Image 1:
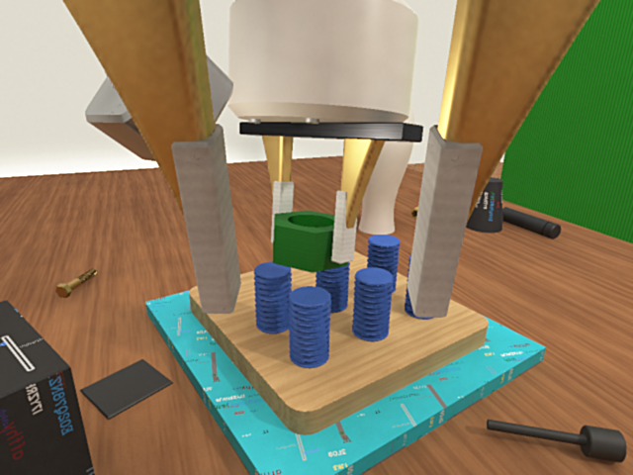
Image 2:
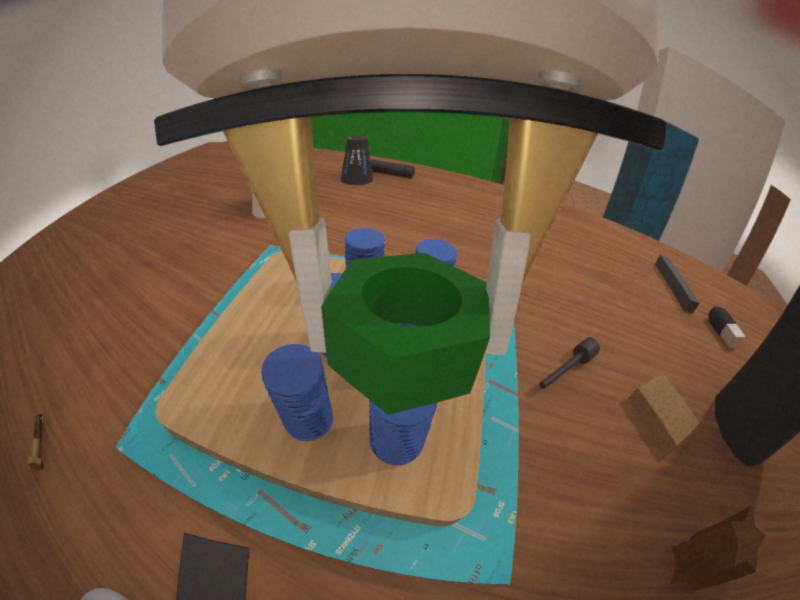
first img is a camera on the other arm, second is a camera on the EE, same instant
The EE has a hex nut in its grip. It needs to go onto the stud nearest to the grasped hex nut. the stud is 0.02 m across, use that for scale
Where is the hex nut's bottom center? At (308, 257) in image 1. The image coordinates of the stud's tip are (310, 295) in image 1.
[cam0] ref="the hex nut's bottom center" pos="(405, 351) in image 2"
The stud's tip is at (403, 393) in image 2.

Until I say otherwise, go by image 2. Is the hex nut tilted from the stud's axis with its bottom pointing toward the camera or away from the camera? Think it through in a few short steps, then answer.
If it were straight, the hex nut would be seen about 40° from end-on
It's seen about 45° from end-on
Its upper end leans 45 - 40 = 5° away from the camera, so its bottom points toward the camera
=> Toward
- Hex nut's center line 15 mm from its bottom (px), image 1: (311, 225)
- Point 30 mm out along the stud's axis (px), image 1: (310, 233)
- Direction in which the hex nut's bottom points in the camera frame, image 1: [-0.07, 0.95, 0.30]
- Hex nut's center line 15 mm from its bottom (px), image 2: (411, 301)
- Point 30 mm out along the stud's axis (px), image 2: (415, 317)
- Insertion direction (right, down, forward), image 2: [-0.07, 0.75, 0.65]
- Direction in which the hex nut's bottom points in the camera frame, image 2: [-0.07, 0.80, 0.59]
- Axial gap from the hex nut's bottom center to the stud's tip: 18.4 mm
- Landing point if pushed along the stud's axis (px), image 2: (399, 393)
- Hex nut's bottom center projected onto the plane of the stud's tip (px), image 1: (308, 294)
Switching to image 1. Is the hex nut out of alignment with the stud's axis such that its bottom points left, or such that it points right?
Left
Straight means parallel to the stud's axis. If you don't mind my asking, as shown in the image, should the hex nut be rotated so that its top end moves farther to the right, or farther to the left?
Its top end should move 3° farther to the left.
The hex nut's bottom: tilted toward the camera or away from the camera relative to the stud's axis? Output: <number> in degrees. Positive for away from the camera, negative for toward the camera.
-3
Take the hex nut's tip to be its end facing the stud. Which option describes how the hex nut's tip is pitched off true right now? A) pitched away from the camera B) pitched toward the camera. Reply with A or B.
B
